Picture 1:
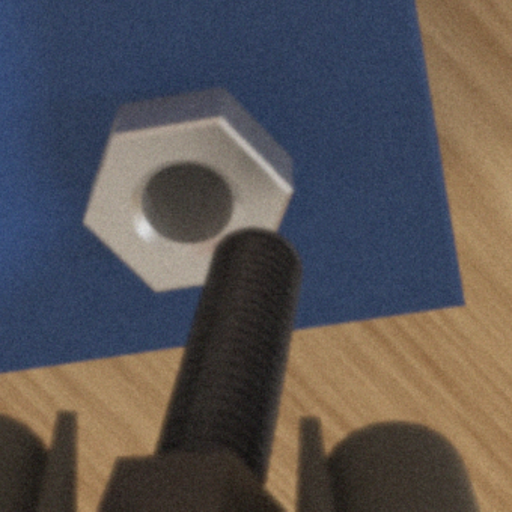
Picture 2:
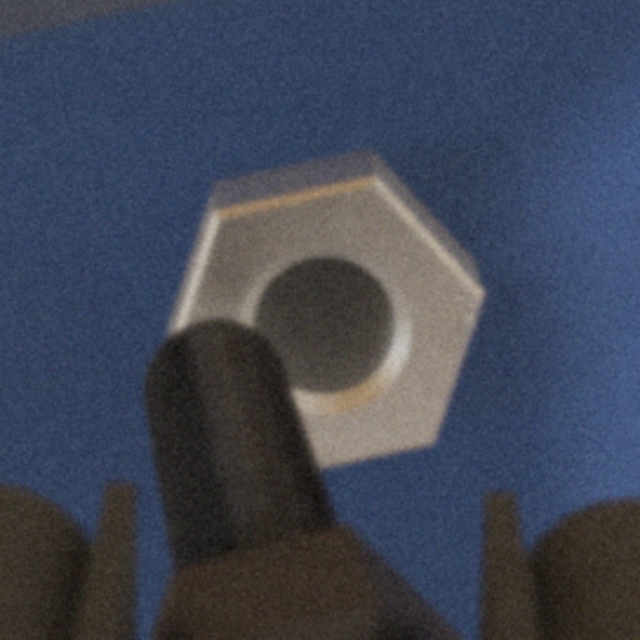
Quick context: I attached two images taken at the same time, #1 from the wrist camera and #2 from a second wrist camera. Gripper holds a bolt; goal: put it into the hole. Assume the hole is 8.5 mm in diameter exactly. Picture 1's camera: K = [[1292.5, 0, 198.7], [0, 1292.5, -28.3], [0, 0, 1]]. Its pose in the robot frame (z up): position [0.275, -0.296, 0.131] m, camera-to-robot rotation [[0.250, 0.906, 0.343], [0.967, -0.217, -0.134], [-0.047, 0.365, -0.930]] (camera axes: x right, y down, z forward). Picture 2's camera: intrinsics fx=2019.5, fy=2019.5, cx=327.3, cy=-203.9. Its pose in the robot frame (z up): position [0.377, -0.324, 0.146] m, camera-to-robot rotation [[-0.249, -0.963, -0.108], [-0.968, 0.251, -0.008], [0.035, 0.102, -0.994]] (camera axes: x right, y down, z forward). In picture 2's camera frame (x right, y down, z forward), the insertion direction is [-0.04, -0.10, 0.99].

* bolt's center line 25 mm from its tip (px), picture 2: (275, 621)
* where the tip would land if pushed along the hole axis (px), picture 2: (216, 329)
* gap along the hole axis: 8.2 mm
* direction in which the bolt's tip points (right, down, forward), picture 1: [0.17, -0.35, 0.92]
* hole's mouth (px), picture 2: (324, 331)
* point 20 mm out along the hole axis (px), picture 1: (172, 351)
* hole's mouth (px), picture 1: (187, 209)
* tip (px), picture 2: (213, 384)
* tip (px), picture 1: (257, 265)

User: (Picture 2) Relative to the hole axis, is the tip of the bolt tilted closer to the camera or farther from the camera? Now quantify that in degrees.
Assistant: closer, 1°

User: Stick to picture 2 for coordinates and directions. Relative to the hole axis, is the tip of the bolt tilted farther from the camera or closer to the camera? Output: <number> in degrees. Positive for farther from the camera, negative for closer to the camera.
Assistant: -1
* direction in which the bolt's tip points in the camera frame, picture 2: [-0.16, -0.12, 0.98]
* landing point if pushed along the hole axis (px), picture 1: (257, 212)
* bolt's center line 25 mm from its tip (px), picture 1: (208, 475)

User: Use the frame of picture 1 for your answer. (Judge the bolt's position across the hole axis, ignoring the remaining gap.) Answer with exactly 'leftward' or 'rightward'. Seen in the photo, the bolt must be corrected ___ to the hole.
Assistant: leftward
